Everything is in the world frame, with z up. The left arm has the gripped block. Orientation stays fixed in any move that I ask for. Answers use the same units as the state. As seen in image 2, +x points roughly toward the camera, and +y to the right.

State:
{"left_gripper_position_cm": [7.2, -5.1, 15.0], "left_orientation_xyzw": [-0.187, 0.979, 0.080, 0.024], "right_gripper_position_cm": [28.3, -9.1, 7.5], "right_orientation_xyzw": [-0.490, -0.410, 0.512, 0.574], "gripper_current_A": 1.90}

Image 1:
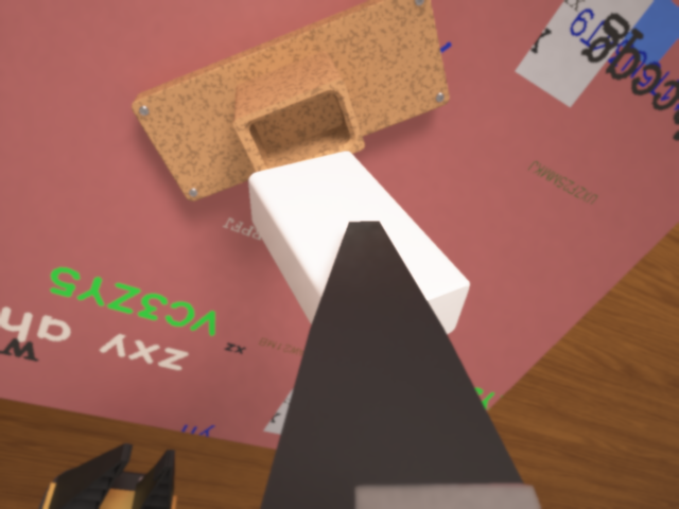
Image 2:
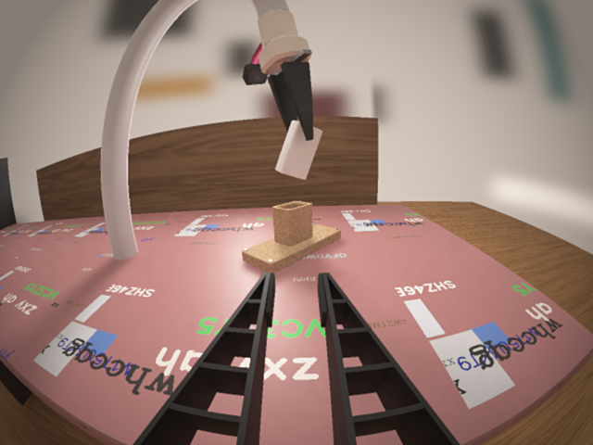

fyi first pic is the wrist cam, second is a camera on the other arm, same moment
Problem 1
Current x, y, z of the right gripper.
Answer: [28.3, -9.1, 7.5]
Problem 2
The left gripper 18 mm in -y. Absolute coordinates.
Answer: [7.2, -6.9, 15.0]
